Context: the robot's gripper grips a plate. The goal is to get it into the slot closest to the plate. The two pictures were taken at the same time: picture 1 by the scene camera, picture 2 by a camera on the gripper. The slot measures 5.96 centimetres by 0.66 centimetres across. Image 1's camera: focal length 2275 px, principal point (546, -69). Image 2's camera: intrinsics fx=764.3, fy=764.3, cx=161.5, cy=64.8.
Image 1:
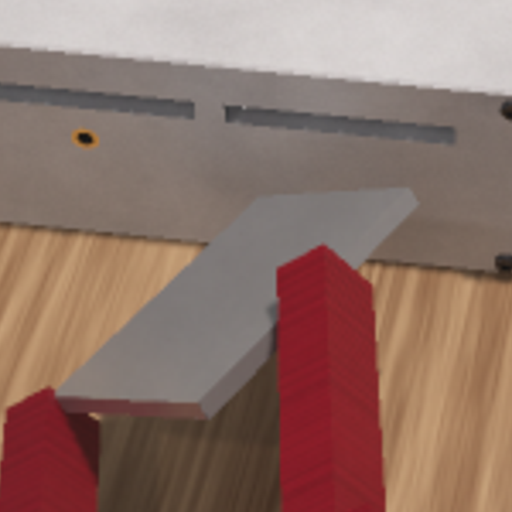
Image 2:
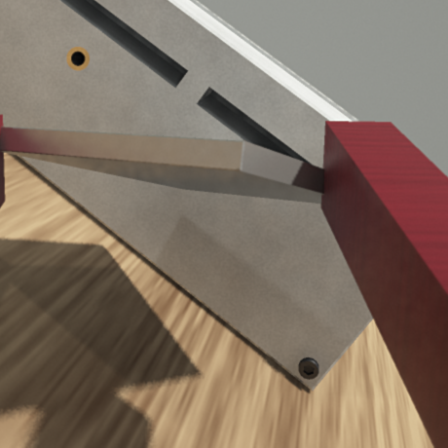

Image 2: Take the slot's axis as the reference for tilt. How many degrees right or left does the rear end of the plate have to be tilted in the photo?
22° right.
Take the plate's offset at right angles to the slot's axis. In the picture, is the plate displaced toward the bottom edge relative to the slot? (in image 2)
Yes
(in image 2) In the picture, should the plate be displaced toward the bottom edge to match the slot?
No
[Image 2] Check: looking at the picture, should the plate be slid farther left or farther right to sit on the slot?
Farther right
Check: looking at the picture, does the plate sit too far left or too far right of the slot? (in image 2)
Too far left
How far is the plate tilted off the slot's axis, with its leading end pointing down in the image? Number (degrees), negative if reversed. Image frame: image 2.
17
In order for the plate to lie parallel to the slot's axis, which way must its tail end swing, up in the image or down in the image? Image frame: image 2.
down
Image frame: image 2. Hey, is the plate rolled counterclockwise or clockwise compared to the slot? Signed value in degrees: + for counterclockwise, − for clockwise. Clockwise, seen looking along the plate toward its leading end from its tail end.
35
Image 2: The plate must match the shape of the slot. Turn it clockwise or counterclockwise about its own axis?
clockwise
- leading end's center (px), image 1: (337, 199)
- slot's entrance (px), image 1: (340, 125)
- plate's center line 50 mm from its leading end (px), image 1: (207, 327)
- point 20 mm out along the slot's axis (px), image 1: (326, 182)
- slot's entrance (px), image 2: (283, 156)
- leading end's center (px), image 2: (276, 189)
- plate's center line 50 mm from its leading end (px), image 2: (182, 165)
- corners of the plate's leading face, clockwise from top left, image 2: (186, 172), (384, 190), (383, 210), (184, 189)
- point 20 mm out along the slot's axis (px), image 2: (280, 169)
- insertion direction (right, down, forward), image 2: [0.19, -0.06, 0.98]
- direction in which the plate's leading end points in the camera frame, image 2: [0.53, 0.24, 0.81]
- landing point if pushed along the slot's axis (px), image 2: (280, 174)
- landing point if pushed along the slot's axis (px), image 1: (350, 139)
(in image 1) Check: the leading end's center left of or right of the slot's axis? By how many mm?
right, 3 mm
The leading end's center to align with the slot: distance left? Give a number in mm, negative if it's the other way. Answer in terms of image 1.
3
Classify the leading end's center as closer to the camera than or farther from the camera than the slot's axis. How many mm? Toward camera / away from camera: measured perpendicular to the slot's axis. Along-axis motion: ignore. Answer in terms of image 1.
farther, 4 mm
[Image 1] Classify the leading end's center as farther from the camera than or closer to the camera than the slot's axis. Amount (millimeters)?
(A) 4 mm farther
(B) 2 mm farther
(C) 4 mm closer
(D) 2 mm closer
A
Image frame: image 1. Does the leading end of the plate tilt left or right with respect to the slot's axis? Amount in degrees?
right, 28 degrees
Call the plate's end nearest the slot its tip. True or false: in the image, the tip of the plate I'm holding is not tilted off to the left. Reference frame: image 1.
True
